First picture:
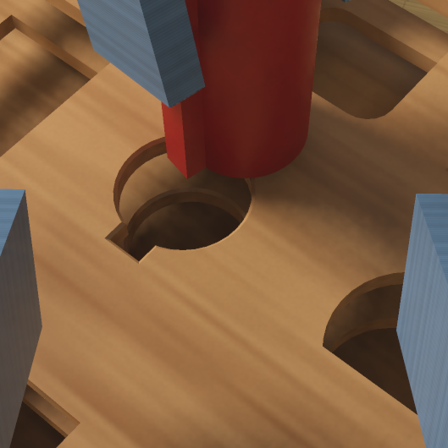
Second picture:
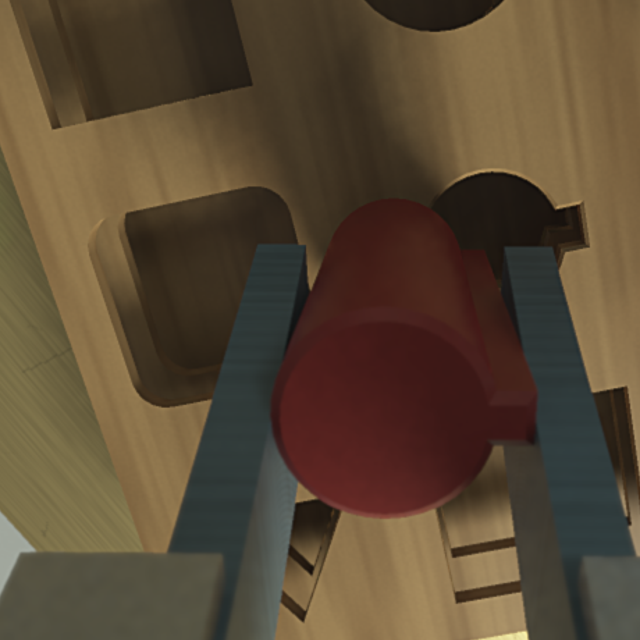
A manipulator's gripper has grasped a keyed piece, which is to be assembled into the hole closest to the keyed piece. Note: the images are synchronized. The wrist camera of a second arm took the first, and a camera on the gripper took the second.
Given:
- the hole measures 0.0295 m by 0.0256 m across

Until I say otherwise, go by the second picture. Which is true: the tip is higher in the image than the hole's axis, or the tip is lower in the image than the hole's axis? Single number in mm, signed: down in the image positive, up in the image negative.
3.9

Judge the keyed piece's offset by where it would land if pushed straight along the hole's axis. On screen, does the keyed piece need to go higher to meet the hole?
Yes

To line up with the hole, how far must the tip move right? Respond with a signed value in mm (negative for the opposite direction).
17.8

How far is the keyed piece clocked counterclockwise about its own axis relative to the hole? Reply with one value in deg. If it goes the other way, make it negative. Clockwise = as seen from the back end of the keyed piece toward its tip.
-12

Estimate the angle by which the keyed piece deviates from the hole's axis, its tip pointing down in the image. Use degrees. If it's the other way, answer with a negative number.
0

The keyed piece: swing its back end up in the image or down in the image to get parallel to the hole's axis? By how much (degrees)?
0 degrees

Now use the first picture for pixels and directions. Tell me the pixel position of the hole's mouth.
(184, 190)

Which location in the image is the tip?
(244, 130)

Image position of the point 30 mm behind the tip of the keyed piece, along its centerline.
(245, 15)

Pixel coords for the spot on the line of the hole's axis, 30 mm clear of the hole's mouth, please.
(174, 82)

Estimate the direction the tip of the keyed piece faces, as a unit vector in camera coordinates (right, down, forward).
[0.01, 0.45, 0.89]

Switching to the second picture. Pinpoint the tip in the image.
(394, 264)

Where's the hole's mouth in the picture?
(491, 243)

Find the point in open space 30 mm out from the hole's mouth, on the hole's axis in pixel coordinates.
(509, 284)

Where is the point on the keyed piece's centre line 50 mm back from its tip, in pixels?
(388, 351)

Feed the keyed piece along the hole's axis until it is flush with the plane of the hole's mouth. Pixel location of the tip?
(394, 264)

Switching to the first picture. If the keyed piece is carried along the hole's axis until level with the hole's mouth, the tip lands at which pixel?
(244, 130)

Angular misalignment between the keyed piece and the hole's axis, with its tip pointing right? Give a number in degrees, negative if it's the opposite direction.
0
